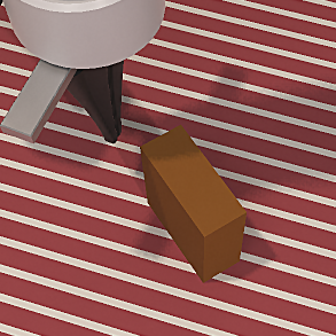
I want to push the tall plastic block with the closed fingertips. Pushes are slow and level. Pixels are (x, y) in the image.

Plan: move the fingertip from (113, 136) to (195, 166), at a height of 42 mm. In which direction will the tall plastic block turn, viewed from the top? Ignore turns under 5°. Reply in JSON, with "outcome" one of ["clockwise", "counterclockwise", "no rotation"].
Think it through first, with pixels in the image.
In the image, it goes mostly right.
The center of mass is at (192, 207). Projected to the push's height, it's at (192, 198).
The push's line passes above the center of mass.
Pushing right, above the center of mass, turns it clockwise.
Answer: {"outcome": "clockwise"}
